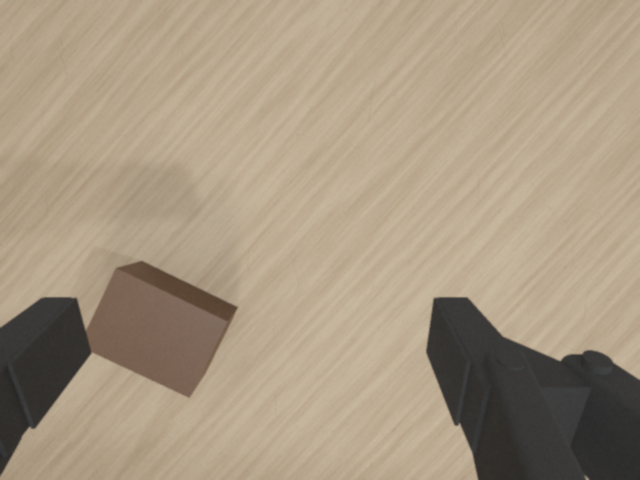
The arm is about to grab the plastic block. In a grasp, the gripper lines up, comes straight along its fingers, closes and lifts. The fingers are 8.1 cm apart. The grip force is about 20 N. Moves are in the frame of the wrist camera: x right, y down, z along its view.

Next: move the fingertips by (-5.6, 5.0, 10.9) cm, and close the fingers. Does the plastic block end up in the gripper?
No

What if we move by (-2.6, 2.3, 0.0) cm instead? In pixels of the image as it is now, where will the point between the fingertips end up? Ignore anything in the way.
(147, 424)

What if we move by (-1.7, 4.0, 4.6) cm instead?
(229, 412)
